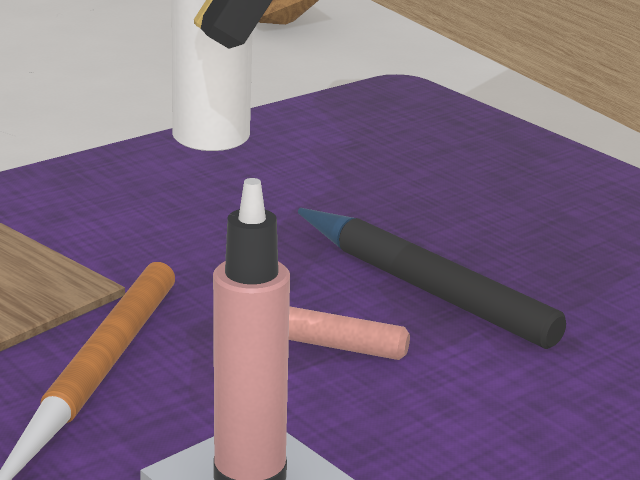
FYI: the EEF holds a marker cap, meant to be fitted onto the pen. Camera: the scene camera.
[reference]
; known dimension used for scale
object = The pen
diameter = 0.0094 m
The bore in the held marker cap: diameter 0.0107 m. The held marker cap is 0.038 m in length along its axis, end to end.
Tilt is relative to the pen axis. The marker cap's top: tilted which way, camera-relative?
Toward the camera.
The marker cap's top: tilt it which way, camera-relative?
Away from the camera.
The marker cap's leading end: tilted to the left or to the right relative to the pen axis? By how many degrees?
0.9° left
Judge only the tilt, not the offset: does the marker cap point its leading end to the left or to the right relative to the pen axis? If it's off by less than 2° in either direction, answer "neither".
neither
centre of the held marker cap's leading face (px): (211, 134)
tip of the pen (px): (252, 181)
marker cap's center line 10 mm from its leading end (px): (211, 79)
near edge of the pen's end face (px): (252, 184)
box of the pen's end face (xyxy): [244, 178, 260, 184]
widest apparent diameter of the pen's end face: 17 px
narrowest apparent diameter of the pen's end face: 7 px
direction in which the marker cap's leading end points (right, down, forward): [-0.05, 0.86, 0.51]
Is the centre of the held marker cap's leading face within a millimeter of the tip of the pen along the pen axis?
no
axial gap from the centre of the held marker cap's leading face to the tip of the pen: 8.3 mm
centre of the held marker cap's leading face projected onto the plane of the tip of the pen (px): (211, 179)
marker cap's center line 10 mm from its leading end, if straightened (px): (210, 77)
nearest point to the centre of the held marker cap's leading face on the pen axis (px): (252, 136)
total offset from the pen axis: 7.0 mm
